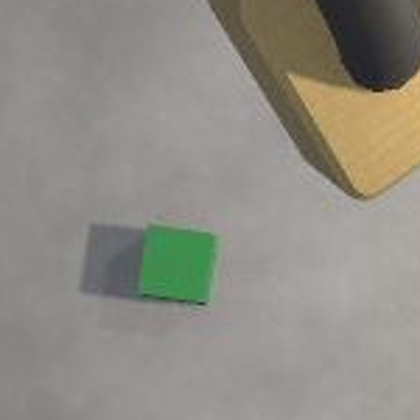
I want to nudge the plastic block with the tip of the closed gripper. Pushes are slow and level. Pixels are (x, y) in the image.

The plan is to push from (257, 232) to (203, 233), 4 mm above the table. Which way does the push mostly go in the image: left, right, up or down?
left

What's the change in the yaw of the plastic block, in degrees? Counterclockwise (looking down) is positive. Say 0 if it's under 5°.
31
